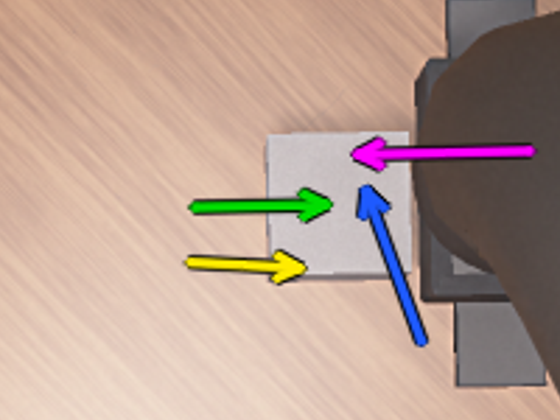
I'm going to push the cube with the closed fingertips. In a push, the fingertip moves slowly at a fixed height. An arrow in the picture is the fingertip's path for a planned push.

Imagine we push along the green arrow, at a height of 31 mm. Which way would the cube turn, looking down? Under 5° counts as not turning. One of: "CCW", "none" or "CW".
none
